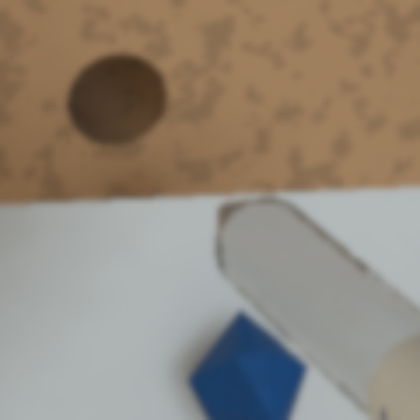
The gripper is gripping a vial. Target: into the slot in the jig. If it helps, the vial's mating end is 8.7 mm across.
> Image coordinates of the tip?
(227, 212)
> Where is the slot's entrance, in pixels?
(117, 100)
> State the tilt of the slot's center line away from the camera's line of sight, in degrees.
28
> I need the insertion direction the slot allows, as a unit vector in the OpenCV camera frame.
[-0.45, -0.44, 0.78]
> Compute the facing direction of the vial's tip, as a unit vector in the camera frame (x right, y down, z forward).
[-0.54, -0.35, 0.77]
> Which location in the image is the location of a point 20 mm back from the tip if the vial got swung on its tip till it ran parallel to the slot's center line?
(302, 324)
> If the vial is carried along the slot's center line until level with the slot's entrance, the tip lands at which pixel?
(161, 114)
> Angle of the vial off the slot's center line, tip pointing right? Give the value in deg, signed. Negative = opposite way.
-6
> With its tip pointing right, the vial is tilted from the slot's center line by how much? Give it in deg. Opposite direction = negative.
-6
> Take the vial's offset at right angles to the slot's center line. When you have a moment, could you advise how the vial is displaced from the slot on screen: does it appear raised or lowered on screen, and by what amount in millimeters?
Lowered, 2.5 mm
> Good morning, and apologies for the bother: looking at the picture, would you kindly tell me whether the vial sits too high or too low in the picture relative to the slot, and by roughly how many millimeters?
Too low, by 2.5 mm
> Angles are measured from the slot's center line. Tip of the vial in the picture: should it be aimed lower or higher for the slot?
higher
